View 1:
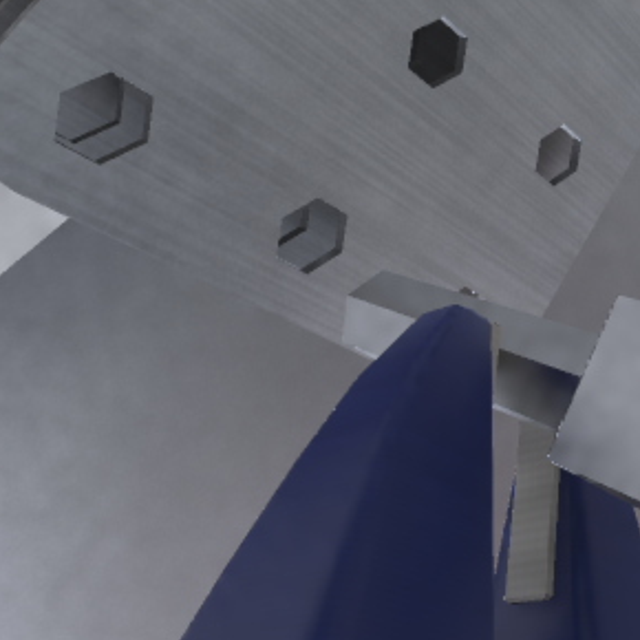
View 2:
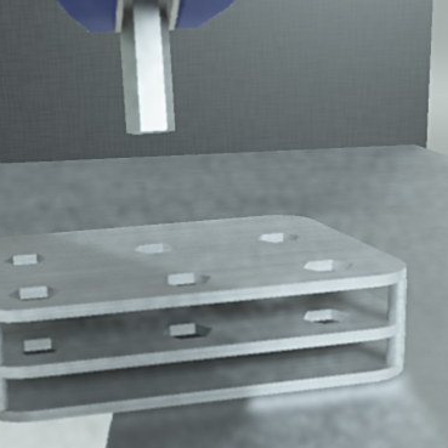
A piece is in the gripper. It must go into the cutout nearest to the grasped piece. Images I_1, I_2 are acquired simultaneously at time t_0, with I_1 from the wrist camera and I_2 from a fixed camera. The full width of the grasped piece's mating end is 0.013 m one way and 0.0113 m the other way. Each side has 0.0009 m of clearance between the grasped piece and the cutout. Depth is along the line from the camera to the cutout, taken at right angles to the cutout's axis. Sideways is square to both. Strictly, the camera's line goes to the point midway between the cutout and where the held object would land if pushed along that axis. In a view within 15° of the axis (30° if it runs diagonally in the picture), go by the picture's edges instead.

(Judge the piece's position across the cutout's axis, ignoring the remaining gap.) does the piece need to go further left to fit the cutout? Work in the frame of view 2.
no
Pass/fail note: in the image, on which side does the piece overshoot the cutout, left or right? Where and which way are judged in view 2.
Left
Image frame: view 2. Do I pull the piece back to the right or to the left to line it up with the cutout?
right
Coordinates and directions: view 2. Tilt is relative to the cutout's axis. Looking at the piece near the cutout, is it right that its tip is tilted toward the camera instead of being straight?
Yes
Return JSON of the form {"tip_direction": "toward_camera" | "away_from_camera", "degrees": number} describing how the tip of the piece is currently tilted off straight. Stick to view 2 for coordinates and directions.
{"tip_direction": "toward_camera", "degrees": 9}
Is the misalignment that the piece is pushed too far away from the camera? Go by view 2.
No
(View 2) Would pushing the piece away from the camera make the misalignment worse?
No
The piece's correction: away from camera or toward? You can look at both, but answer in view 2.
Away from the camera.
